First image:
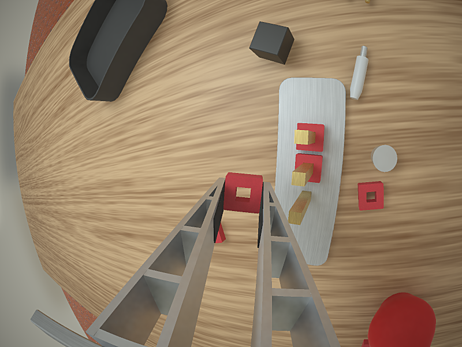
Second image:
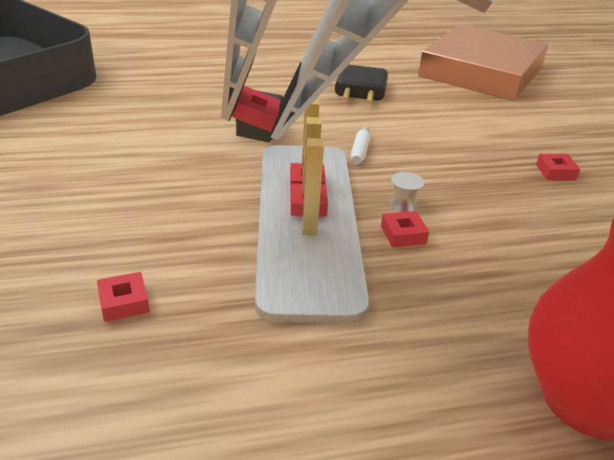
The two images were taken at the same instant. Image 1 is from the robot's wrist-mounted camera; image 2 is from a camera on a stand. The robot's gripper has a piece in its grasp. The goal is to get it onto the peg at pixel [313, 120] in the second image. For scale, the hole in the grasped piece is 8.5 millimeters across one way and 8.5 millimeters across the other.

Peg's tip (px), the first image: (298, 179)
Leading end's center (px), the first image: (243, 190)
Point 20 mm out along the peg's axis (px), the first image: (292, 186)
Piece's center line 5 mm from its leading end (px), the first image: (243, 192)
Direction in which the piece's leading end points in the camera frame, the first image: [0.09, -0.21, 0.97]
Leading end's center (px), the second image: (253, 115)
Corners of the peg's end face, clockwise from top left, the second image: (306, 116), (320, 117), (321, 124), (306, 123)
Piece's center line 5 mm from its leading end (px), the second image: (257, 107)
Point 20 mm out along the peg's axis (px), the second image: (316, 85)
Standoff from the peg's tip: 6 mm
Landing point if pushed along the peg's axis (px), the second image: (253, 126)
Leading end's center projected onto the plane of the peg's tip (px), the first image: (247, 188)
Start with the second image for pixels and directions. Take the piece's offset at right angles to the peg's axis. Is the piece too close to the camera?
Yes.
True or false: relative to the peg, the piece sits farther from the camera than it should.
False
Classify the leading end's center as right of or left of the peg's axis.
Left
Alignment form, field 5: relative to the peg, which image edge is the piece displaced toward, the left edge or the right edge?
Left edge
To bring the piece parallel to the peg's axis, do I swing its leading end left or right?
Right
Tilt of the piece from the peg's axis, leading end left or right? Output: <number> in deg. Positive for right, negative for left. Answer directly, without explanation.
-20
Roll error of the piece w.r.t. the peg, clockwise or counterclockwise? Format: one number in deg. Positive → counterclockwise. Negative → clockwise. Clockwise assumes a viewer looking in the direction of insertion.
-3
